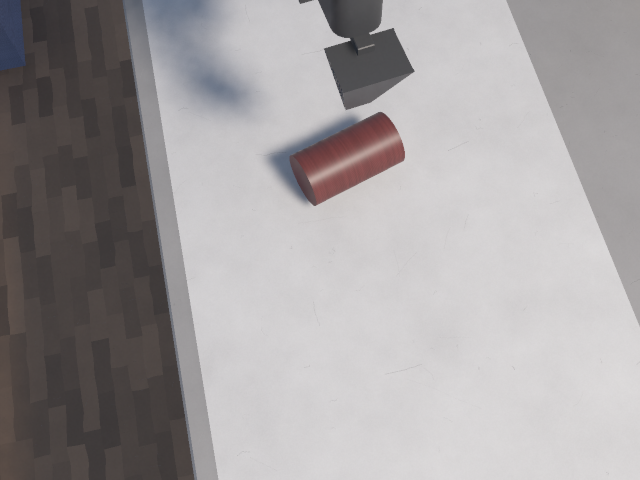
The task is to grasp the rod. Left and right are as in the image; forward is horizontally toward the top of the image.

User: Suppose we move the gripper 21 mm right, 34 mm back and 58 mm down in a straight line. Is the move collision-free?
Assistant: Yes.
